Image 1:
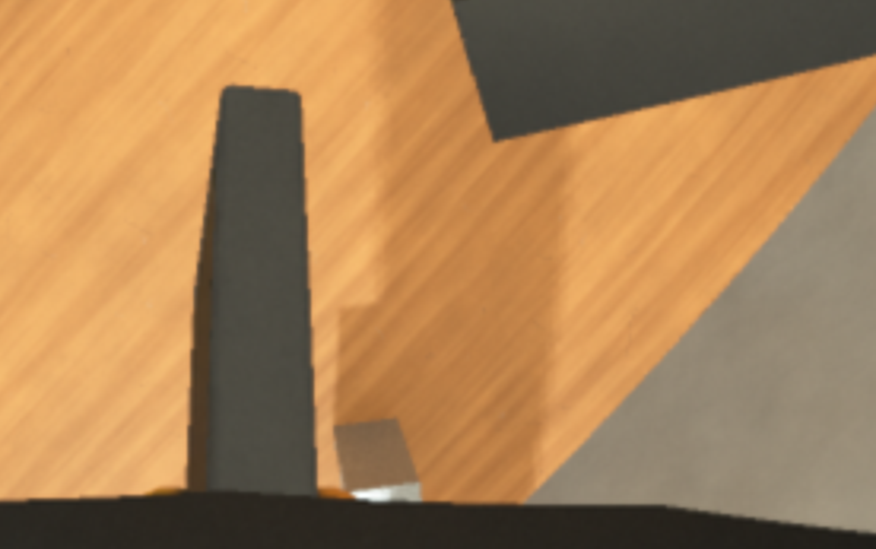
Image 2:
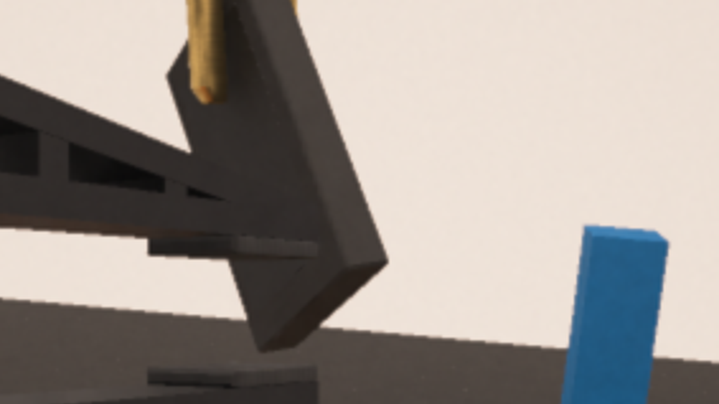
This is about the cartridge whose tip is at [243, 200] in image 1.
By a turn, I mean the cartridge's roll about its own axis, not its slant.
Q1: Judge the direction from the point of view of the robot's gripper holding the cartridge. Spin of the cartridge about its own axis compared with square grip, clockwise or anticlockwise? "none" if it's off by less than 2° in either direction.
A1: Clockwise
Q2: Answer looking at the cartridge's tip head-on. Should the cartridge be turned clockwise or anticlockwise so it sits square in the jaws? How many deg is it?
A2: Clockwise, 7°
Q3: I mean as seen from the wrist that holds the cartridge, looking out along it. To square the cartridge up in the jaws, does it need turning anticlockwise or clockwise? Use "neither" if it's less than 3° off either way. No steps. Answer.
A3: Anticlockwise
